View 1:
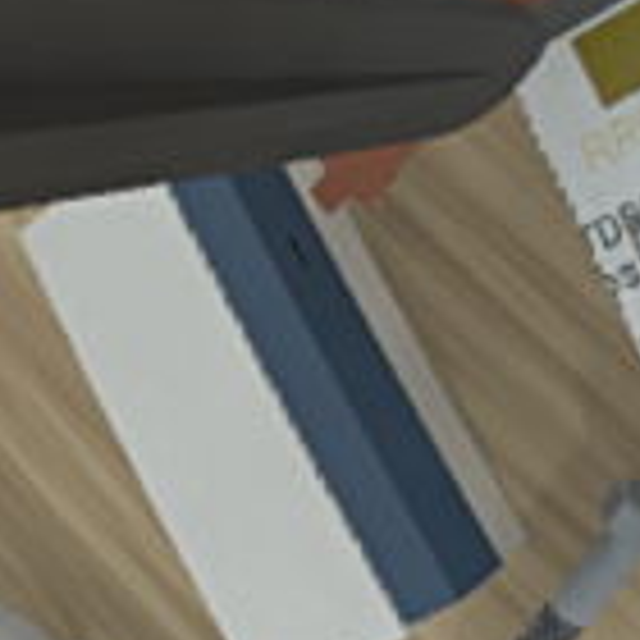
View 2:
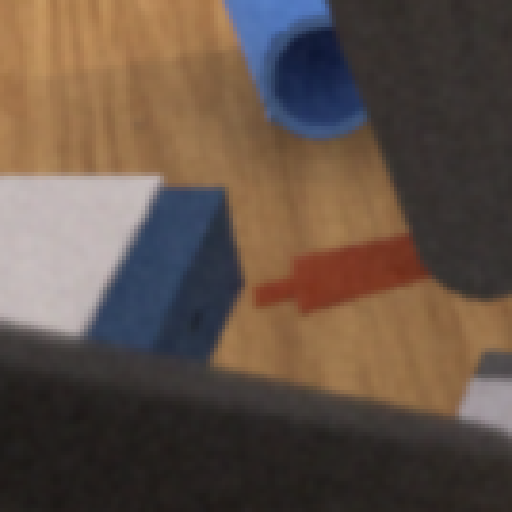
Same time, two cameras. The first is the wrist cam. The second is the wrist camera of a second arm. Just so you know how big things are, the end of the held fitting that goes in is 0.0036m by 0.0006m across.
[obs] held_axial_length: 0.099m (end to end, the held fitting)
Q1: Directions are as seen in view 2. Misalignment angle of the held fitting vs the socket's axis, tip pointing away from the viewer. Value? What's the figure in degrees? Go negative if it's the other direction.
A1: -6

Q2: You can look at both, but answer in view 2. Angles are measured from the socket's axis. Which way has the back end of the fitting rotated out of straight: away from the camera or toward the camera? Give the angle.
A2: Away from the camera, 6°

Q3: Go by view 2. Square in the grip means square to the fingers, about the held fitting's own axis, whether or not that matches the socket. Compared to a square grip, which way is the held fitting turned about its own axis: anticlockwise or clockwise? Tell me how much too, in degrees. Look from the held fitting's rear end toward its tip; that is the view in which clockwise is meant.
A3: Unclear from this view: somewhere between 7° clockwise and 33° anticlockwise. I'd look again from closer, or from another side.

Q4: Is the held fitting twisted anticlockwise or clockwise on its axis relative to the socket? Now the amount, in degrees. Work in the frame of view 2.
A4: Unclear from this view: somewhere between 7° clockwise and 33° anticlockwise. A closer look or another angle would help.
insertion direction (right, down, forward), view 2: [-0.99, -0.03, 0.15]
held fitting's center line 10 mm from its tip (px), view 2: x=345, y=274
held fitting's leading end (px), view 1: x=319, y=203

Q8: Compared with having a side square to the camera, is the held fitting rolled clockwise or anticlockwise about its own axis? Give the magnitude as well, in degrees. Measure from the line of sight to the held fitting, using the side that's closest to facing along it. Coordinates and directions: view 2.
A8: Can't tell exactly from this view: somewhere between 14° anticlockwise and 66° anticlockwise. A closer look or another angle would help.

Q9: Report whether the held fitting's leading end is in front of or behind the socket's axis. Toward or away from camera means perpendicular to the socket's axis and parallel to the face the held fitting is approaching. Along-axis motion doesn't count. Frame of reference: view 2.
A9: behind

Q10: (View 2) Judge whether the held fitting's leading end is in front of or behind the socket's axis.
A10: behind

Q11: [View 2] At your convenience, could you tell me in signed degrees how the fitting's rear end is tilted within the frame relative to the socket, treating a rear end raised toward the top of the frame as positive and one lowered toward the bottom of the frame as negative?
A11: +14°
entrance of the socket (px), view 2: x=194, y=322
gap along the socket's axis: 5.9 mm
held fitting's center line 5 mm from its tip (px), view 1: x=344, y=173
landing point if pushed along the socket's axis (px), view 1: x=280, y=230
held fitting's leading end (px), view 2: x=253, y=297
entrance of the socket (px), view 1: x=298, y=252

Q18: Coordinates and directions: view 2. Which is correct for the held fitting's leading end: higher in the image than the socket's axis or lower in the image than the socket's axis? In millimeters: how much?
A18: 2.6 mm higher
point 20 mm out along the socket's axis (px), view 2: x=381, y=323
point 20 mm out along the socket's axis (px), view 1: x=438, y=160
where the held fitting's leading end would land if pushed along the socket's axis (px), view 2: x=199, y=297
